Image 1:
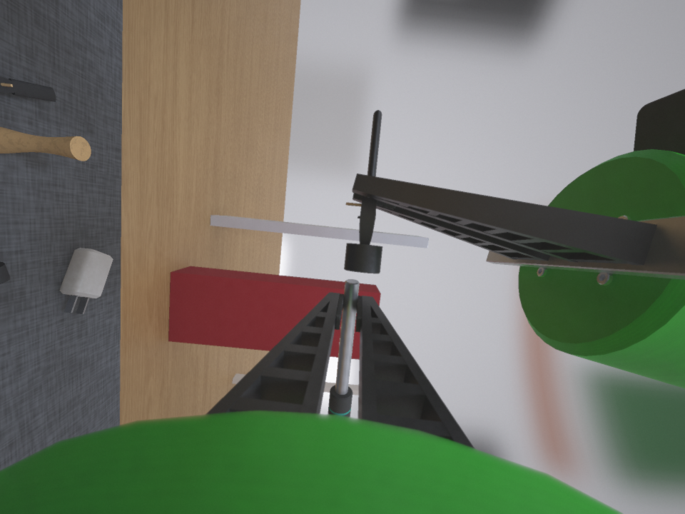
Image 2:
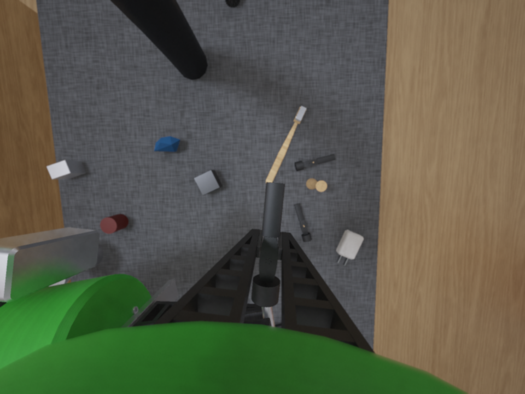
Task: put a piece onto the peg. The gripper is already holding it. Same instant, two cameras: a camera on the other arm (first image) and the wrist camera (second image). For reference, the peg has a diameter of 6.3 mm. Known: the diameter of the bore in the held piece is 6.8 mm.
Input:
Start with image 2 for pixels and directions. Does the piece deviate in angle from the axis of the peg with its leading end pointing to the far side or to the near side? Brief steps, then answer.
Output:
If it were straight, the piece would be seen about 60° from end-on
It's seen about 59° from end-on
Its tail end leans 60 - 59 = 1° to the near side, so its leading end points to the far side
Final answer: Far side
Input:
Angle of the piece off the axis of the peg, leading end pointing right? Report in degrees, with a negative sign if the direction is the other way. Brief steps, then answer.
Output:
Leading end at [264, 299]
50 mm back along its center line: [272, 213]
If it were straight, that would be at [251, 213]
The difference has a component of 20.7 px right
At about 1.82 px/mm, that's 20.7 / 1.82 = 11.4 mm
Its tail end leans asin(11.4 / 50) = 13° that way, so its leading end points left
Final answer: -13
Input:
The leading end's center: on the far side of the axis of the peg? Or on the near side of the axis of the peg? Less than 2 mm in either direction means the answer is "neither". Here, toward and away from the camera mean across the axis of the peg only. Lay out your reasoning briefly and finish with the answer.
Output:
Image 2: leading end at [264, 299], peg at [266, 303]
Image 1: leading end at [361, 271], peg at [352, 281]
Let g be the gap along the axis, d the offset away from image 2's camera, and s the offset to the right in image 2
s ≈ -0.4 mm
In image 2 it looks 2.2 mm out along the axis: 0.85 g + 0.52 d = 2.2
In image 1 it looks 3.7 mm across the axis (right is positive): -0.99 d - 0.14 s = 3.7
Solving: g = 4.8 mm, d = -3.7 mm
Final answer: Near side
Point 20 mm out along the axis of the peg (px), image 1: [356, 236]
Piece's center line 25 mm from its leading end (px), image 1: [367, 213]
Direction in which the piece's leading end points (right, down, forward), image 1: [-0.10, 0.99, 0.02]
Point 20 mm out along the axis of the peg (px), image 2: [261, 271]
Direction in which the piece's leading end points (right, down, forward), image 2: [-0.09, 0.99, 0.11]
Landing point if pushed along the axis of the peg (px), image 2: [266, 307]
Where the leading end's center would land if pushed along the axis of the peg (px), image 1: [360, 281]
